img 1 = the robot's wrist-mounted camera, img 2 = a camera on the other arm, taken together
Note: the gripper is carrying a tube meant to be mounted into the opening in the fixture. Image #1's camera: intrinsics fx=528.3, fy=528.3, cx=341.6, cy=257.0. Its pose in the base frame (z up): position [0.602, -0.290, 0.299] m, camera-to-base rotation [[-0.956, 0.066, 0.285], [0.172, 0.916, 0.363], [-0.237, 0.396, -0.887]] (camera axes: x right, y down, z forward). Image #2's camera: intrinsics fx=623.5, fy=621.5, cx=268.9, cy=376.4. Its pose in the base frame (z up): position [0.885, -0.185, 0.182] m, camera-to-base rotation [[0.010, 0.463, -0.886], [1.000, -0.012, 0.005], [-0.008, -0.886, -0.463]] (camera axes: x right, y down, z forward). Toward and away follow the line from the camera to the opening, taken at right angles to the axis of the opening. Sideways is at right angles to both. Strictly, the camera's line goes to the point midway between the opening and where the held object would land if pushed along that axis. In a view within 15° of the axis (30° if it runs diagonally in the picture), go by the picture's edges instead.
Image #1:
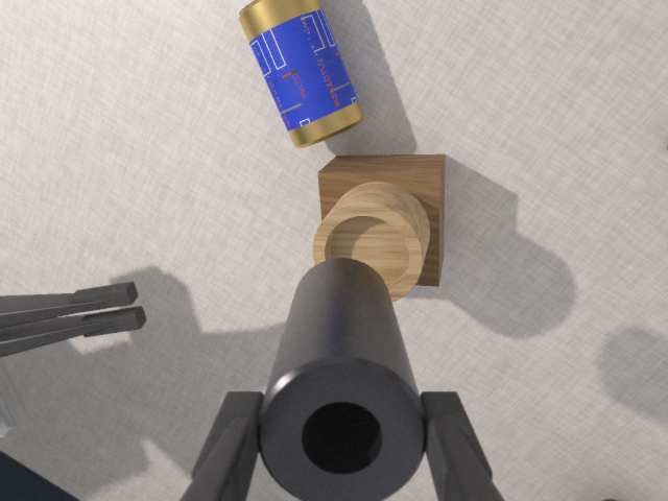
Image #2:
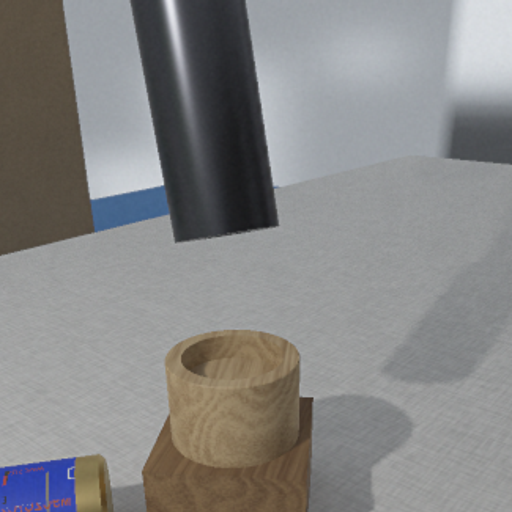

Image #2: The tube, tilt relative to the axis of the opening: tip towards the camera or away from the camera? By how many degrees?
15.8° towards
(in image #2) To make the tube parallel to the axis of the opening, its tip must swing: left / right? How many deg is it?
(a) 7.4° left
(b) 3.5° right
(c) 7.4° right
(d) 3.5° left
a
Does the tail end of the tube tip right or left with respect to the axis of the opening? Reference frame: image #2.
left
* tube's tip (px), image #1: (342, 305)
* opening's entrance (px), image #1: (366, 256)
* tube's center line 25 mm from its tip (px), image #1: (342, 328)
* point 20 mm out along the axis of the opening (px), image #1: (357, 274)
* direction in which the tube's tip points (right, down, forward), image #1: [0.00, -0.23, 0.97]
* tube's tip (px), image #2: (227, 234)
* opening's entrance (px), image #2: (232, 355)
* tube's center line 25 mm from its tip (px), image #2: (215, 162)
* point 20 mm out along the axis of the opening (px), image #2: (230, 308)
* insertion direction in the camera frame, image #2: [0.01, 0.89, 0.46]
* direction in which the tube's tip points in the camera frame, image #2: [0.15, 0.97, 0.21]
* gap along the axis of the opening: 48.4 mm
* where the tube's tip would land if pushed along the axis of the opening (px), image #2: (232, 355)
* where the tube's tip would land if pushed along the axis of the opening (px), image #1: (366, 256)
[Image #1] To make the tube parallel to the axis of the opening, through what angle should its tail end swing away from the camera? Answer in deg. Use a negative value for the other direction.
15.5
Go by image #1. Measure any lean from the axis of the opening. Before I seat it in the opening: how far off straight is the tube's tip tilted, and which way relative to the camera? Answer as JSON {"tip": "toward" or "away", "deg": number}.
{"tip": "away", "deg": 15.5}
